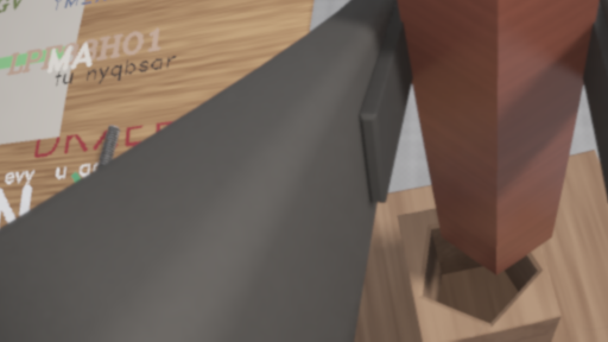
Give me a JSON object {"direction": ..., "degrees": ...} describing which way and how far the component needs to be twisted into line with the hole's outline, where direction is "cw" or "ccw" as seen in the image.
{"direction": "ccw", "degrees": 14}

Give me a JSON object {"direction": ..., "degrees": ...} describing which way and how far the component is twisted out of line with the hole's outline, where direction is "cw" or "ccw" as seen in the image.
{"direction": "cw", "degrees": 14}

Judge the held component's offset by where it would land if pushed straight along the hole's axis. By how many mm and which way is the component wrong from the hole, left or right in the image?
5.5 mm right

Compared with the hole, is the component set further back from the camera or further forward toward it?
Further back

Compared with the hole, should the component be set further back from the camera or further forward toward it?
Further forward

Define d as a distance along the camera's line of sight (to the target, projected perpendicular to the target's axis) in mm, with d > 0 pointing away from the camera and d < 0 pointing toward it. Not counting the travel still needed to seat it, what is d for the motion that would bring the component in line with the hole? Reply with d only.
-8.0
